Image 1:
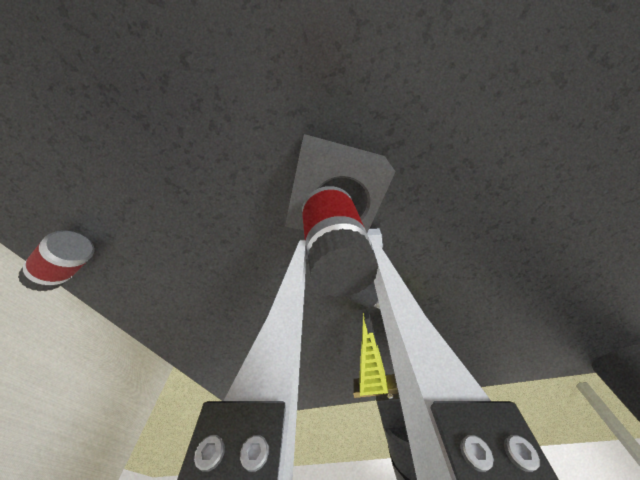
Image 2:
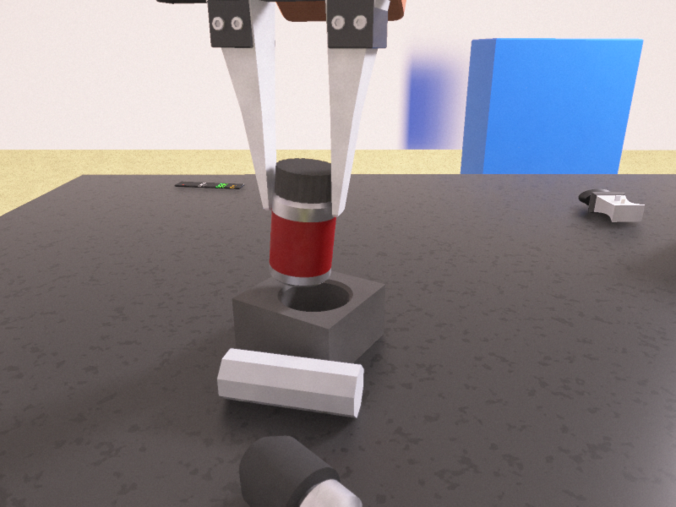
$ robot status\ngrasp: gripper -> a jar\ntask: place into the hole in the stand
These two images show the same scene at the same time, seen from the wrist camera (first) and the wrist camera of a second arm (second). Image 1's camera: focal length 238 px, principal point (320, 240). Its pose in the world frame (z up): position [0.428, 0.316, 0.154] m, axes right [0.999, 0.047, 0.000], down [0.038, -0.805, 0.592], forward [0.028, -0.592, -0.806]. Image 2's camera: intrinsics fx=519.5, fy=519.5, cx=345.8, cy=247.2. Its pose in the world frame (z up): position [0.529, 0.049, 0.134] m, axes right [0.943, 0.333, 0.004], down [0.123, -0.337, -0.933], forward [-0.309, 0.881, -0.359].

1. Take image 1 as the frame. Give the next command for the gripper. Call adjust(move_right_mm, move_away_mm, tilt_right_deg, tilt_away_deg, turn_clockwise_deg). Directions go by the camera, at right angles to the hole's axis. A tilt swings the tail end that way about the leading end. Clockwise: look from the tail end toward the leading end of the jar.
adjust(8.0, 2.8, -6, -2, 0)
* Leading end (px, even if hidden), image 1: (327, 208)
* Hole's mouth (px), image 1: (340, 204)
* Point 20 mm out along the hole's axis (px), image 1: (343, 222)
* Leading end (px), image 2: (299, 274)
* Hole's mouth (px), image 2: (315, 294)
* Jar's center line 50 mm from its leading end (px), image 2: (307, 170)
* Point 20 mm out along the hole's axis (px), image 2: (314, 254)
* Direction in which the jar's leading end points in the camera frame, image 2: [-0.10, 0.91, 0.40]
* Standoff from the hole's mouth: 8.0 mm
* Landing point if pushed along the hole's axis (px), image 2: (300, 290)
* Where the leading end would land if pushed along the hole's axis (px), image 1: (327, 201)

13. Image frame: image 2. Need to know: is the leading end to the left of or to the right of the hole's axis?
Left

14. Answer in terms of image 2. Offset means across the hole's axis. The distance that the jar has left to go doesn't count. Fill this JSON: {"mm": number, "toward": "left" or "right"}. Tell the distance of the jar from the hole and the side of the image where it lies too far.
{"mm": 7.1, "toward": "left"}
